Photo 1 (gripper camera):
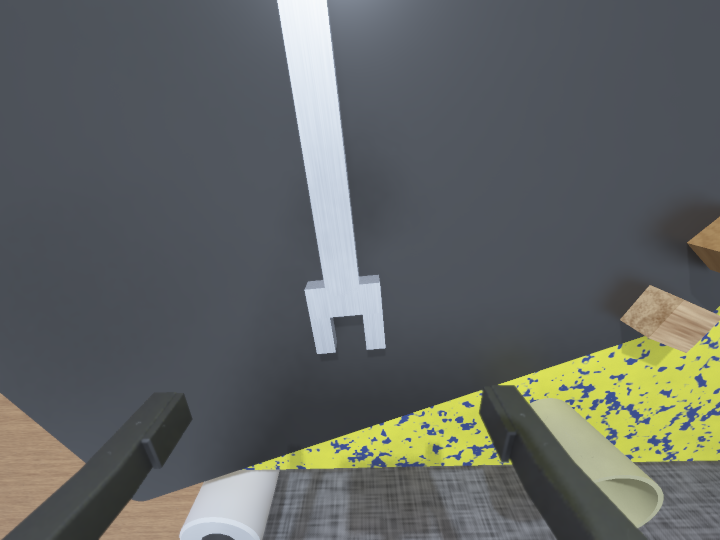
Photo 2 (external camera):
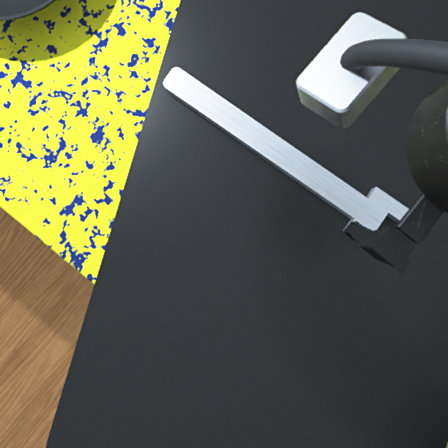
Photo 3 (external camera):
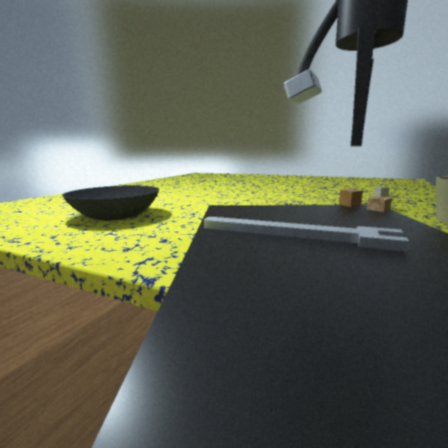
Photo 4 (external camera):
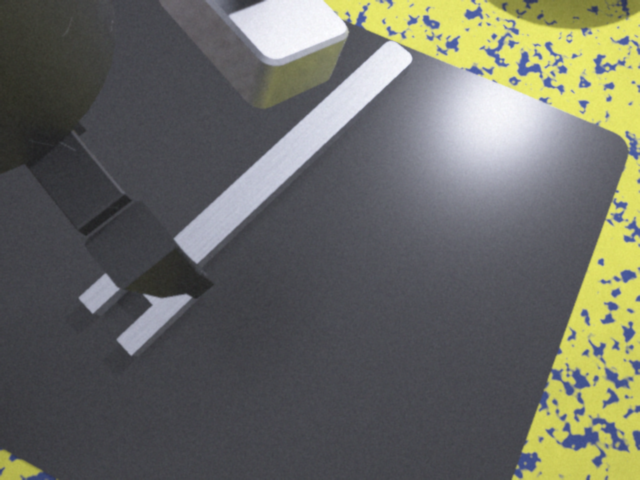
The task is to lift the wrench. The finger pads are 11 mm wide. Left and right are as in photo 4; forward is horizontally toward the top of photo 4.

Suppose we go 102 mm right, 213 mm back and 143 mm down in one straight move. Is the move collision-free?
No
